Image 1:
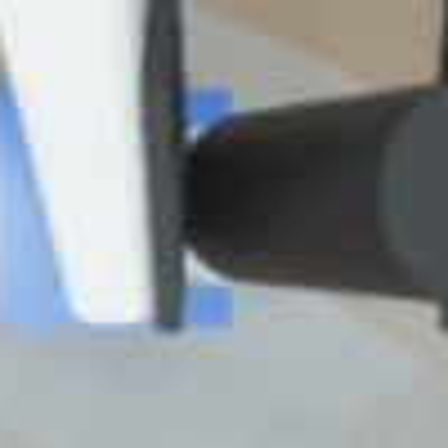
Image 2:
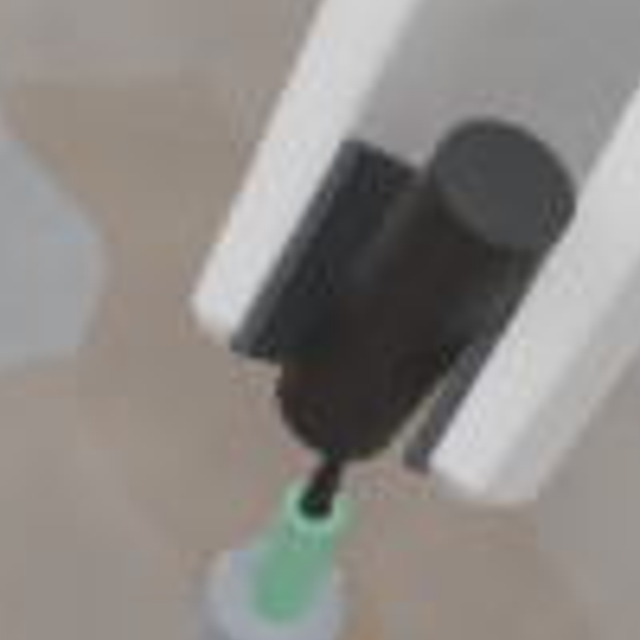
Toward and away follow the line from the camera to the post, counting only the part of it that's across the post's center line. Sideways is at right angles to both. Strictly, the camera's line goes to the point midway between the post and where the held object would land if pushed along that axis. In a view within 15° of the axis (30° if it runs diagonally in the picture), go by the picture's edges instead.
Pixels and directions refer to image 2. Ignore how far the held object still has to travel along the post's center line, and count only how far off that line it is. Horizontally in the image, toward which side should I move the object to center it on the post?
The right.
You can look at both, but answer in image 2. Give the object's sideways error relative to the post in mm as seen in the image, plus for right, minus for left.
-1.5 mm
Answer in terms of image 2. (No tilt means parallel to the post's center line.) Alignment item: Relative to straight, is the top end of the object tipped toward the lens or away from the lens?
The top end is tipped 4° toward the lens.
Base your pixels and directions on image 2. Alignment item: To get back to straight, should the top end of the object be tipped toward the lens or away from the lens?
The top end should be tipped 4° away from the lens.
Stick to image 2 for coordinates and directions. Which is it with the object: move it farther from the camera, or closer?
Move it closer to the camera, 1.0 mm.
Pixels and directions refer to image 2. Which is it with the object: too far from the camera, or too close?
Too far from the camera, 1.0 mm.
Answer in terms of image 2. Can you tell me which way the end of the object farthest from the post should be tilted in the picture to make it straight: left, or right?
Left
